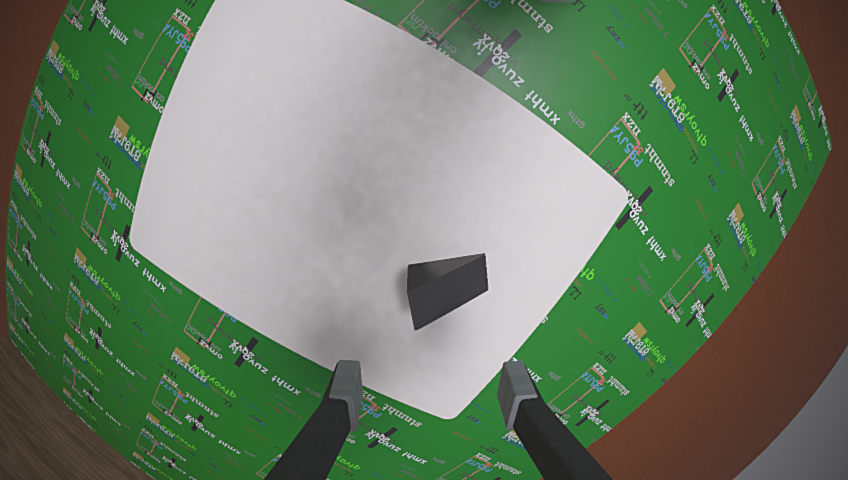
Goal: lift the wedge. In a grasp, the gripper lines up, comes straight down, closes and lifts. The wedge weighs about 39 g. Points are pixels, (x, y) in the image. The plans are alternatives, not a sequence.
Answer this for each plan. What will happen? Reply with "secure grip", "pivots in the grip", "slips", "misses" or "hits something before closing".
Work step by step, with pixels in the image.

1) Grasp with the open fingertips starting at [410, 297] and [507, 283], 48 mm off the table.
Way in: clear.
Between the pads: nothing. They close 4 mm short of it.
Answer: misses

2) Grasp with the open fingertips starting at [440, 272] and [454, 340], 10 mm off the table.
Way in: a finger hits the wedge at [426, 282].
Answer: hits something before closing

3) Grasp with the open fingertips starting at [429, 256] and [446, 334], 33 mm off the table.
Way in: clear.
The fingers overlap it by 6 mm from their tips.
Width at the pads: 30 mm
Once gripped, the pads press on it head-on.
Weight: about 39 g
Center of mass: [439, 287], 7 mm horizontally from the middle of where it's gripped
The pads can hold that.
Answer: secure grip

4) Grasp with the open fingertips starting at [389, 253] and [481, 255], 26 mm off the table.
Way in: clear.
Between the pads: nothing. They close 5 mm to the side of it.
Answer: misses
